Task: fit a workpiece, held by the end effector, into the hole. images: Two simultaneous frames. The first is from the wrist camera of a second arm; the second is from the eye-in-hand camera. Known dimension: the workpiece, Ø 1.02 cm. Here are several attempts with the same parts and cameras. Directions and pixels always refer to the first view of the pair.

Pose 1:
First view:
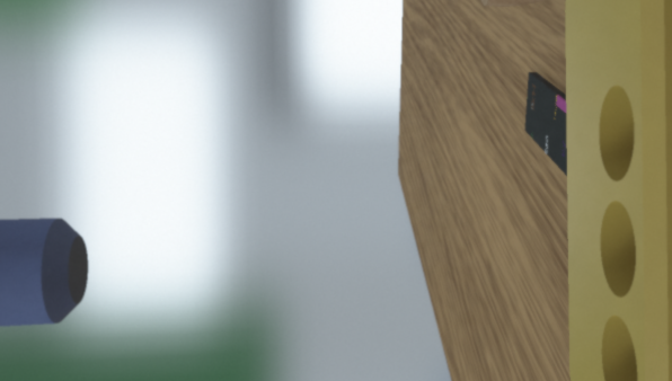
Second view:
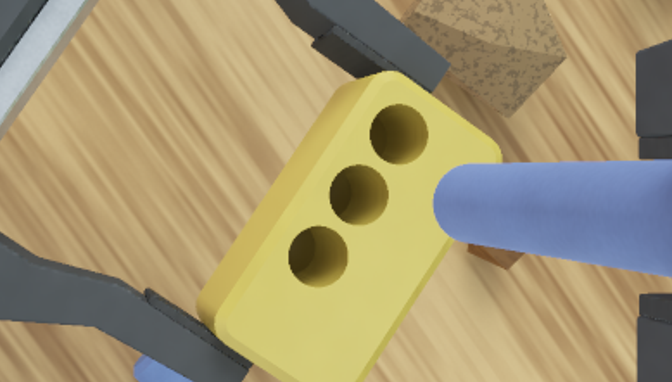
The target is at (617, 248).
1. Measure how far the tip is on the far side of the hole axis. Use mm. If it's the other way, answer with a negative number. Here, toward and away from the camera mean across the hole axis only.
0.0
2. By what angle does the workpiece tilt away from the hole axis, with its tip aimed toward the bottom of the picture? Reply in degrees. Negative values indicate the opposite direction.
0
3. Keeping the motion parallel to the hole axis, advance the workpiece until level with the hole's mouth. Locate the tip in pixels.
(617, 249)

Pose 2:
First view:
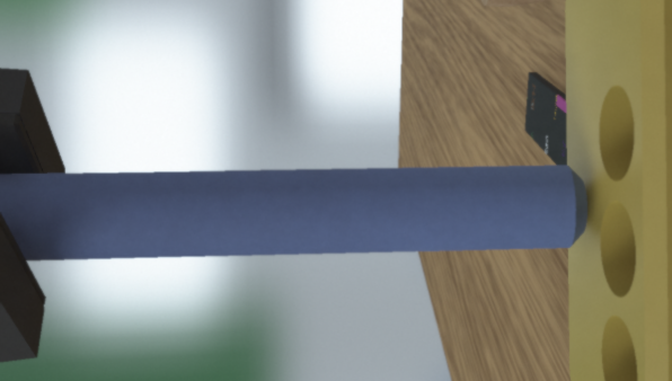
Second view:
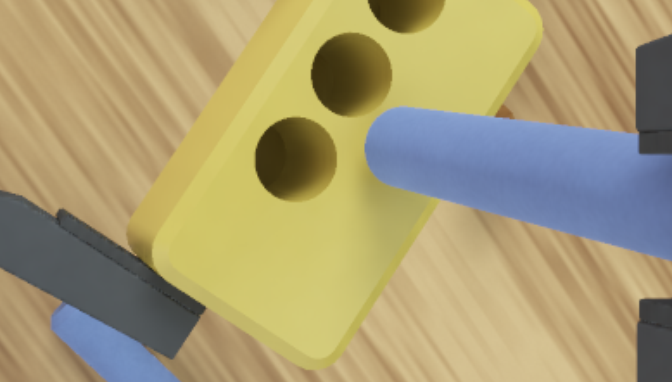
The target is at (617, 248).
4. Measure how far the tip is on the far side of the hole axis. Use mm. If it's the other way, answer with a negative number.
9.3
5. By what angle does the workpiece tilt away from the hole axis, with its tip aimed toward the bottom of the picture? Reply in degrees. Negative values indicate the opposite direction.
1
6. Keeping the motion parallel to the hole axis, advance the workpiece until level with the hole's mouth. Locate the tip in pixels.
(587, 205)

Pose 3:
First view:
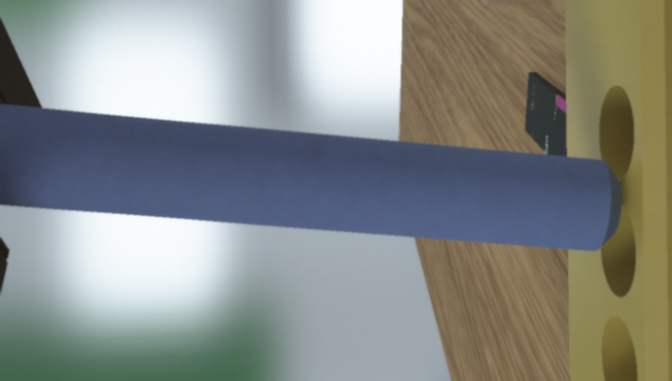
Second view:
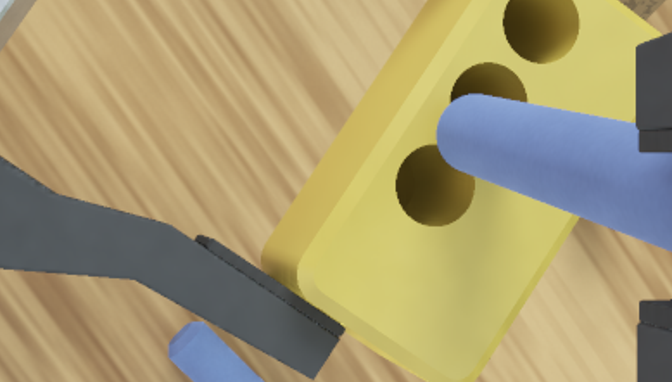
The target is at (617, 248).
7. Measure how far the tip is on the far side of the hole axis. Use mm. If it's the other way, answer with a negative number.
-0.6
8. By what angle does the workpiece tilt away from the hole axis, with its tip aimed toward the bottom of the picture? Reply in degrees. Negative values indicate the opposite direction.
6
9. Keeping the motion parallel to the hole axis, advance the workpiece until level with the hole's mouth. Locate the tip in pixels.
(617, 206)

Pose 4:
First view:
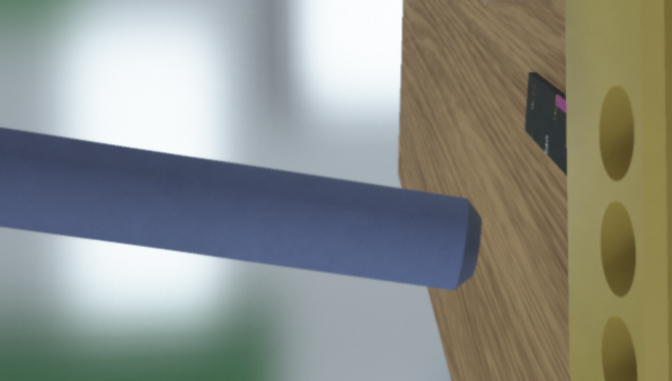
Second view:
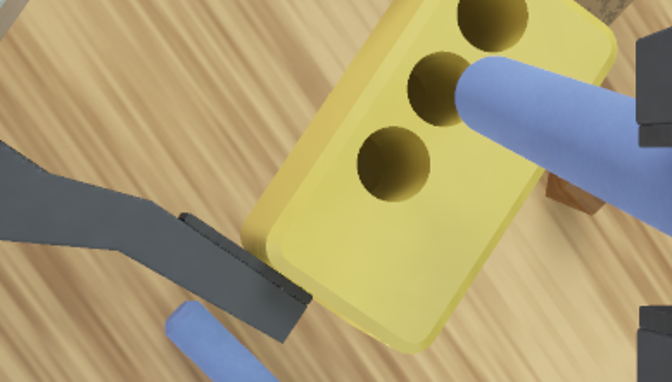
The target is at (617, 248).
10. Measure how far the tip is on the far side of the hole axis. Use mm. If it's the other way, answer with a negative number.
1.9
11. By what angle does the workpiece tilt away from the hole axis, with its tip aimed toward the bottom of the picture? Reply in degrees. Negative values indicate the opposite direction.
10
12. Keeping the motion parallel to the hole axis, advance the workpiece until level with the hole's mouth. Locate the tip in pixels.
(610, 241)

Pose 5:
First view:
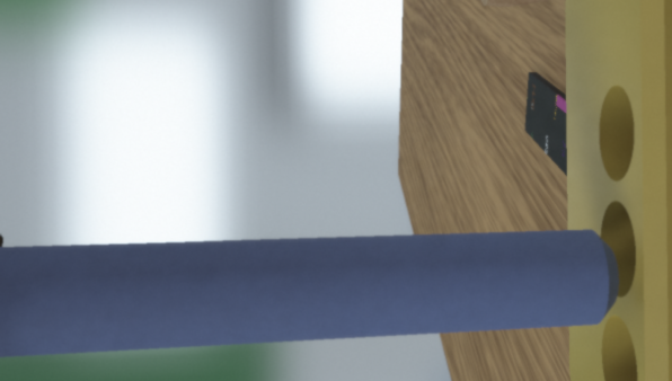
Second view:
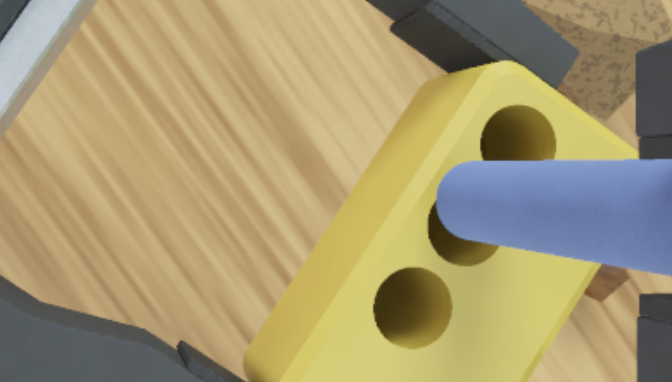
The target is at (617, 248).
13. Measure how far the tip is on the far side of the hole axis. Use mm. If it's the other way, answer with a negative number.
-1.8
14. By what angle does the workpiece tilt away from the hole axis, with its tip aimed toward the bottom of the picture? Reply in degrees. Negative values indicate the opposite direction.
0
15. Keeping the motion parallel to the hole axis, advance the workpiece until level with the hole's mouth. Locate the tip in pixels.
(624, 275)

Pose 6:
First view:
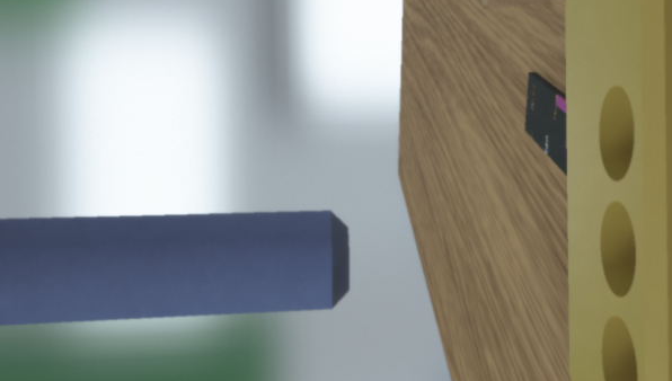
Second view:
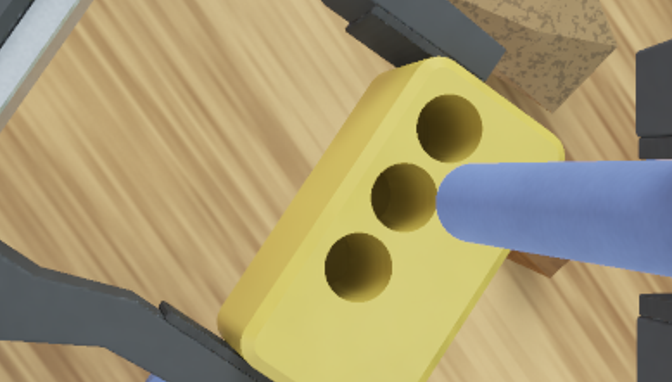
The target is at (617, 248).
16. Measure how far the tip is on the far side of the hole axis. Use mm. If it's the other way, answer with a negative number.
0.0
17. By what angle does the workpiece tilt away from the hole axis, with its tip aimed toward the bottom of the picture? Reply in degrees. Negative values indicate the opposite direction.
0
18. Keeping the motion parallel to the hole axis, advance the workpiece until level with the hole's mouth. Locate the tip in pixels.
(617, 248)
